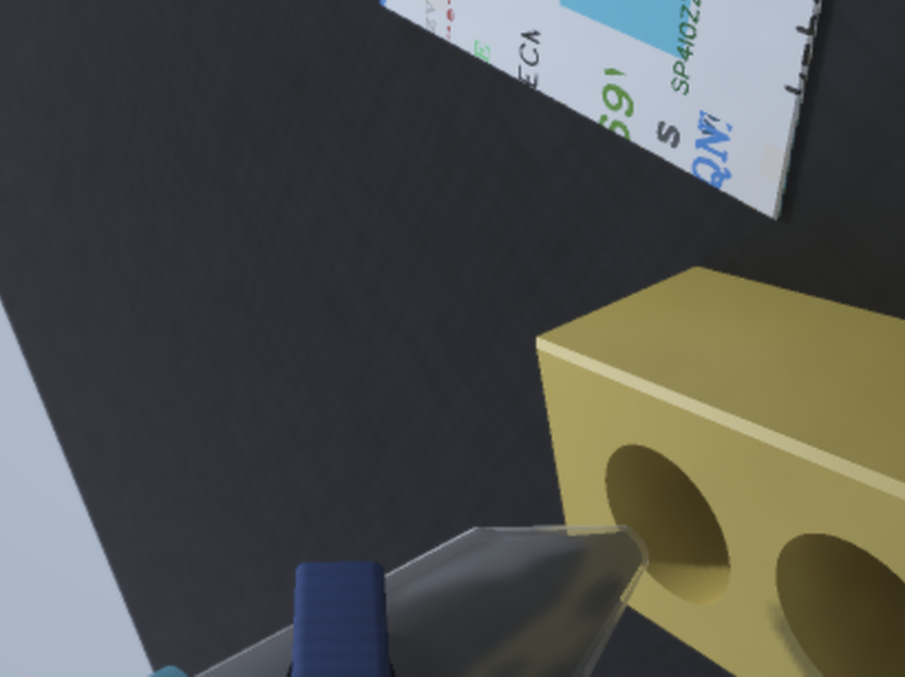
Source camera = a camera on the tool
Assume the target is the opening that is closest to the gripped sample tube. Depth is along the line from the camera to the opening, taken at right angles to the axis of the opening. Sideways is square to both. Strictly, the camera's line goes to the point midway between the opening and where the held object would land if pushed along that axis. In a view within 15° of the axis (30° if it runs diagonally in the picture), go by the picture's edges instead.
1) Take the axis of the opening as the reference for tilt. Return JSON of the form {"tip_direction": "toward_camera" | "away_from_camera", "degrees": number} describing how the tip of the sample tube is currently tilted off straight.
{"tip_direction": "away_from_camera", "degrees": 4}
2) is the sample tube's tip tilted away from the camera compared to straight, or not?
yes
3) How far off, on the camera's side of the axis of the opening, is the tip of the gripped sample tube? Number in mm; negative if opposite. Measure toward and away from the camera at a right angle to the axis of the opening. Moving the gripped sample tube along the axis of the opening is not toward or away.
7
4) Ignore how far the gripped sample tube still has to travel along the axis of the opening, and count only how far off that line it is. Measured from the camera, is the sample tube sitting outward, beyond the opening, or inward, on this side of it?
Inward
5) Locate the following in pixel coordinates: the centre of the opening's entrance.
(663, 523)
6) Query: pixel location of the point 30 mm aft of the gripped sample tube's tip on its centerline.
(442, 660)
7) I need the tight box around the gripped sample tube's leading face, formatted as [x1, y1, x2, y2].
[616, 526, 649, 567]
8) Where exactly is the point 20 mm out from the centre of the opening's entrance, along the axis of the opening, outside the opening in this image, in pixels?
(548, 589)
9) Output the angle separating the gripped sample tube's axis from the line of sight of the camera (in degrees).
55°
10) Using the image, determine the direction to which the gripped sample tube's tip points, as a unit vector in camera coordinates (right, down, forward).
[0.84, -0.25, 0.47]
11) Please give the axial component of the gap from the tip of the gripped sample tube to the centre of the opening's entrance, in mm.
11 mm
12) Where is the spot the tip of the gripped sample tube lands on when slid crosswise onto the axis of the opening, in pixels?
(604, 557)
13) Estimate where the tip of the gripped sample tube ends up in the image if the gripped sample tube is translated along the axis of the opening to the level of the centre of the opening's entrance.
(693, 511)
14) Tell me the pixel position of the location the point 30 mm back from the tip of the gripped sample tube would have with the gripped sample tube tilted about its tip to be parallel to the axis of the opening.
(434, 659)
